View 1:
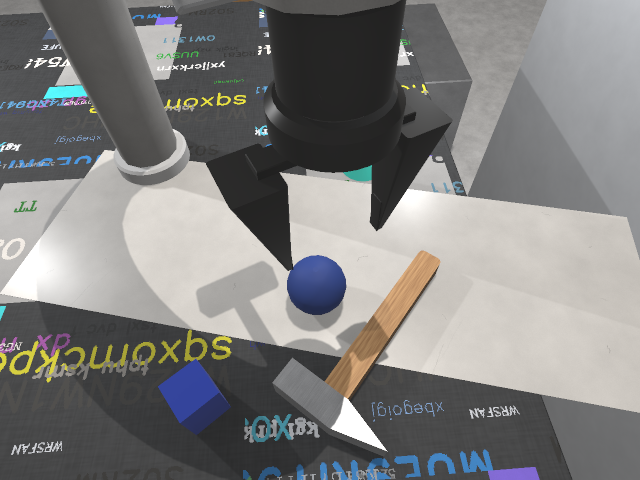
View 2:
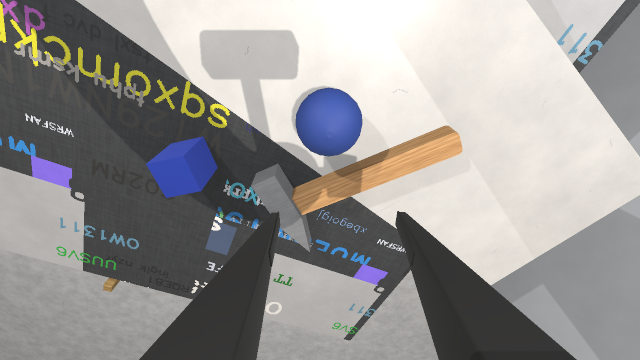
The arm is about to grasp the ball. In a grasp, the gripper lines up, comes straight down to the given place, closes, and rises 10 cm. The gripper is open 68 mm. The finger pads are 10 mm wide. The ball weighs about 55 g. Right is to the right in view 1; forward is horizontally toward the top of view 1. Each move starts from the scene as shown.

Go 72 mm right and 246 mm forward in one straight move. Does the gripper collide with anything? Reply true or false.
false

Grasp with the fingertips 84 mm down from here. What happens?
It slips out as the fingers close.

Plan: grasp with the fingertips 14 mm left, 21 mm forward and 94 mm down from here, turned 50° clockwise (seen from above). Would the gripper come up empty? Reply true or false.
false
